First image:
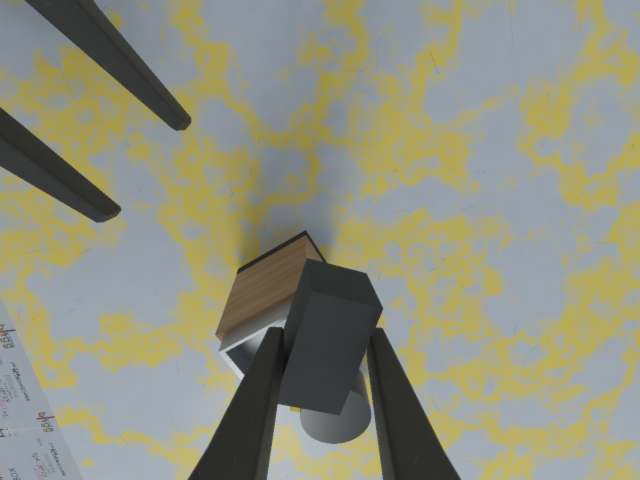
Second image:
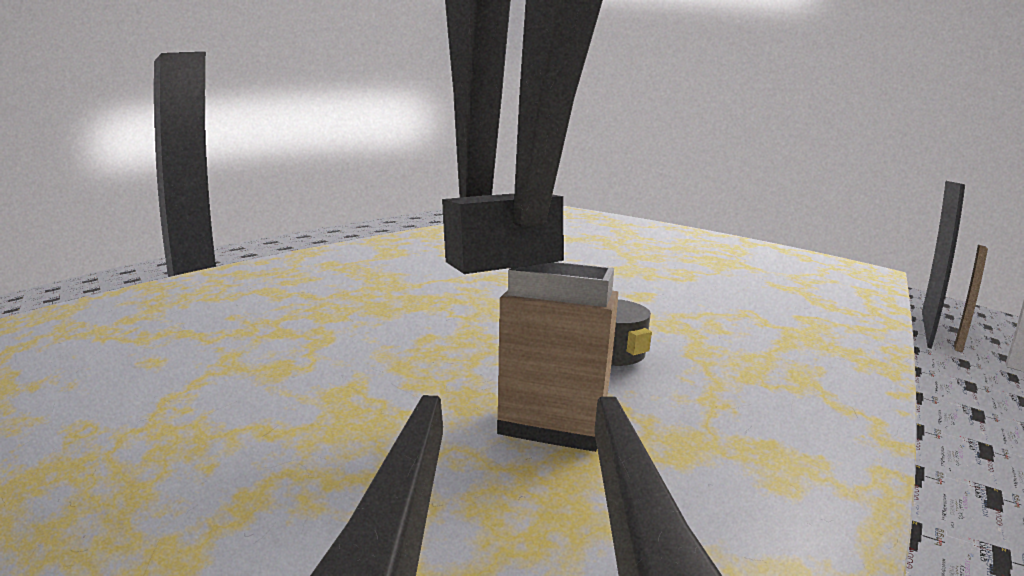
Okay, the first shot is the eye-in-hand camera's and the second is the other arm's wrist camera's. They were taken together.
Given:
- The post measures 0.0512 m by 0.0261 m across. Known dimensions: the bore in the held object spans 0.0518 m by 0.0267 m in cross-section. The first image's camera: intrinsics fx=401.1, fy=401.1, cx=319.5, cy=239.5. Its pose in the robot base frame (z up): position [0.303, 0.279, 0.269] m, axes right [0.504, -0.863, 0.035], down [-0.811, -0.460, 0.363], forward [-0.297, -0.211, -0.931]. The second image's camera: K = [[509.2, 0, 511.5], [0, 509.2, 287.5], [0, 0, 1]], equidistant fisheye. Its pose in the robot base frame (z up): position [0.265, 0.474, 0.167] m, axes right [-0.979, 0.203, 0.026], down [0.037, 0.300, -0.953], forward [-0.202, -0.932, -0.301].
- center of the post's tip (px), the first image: (274, 348)
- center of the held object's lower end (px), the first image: (319, 315)
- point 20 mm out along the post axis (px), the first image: (271, 374)
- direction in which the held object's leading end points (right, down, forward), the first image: [-0.09, -0.34, 0.94]
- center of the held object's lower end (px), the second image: (504, 261)
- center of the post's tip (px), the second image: (562, 268)
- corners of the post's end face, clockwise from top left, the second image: (508, 269), (522, 258), (614, 267), (608, 280)
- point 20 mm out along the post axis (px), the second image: (564, 231)
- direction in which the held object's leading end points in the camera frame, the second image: [0.03, 0.96, 0.28]
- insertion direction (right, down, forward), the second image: [-0.03, 0.95, 0.30]
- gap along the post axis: 2.1 mm
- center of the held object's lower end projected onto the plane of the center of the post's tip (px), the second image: (504, 265)
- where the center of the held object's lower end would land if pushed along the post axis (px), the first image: (319, 312)

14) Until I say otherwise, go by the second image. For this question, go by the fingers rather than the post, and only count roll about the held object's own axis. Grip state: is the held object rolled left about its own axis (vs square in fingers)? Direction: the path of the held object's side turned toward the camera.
yes

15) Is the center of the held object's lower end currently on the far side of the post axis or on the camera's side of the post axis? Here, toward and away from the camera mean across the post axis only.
far side

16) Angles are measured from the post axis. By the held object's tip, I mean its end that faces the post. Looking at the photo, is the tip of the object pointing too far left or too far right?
It's pointing too far right.

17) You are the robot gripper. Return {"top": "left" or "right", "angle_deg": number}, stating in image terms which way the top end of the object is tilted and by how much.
{"top": "left", "angle_deg": 3}

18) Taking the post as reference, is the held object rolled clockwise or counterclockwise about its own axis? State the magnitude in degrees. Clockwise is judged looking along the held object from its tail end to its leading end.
42° counterclockwise

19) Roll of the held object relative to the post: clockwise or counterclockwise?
counterclockwise

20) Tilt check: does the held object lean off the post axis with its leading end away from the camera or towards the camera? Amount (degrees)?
1° towards

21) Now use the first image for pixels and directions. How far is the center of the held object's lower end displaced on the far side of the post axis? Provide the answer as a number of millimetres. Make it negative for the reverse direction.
-21.7

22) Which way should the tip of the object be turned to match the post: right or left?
Right

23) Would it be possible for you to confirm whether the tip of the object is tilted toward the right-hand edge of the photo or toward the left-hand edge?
It is tilted toward the left-hand edge.
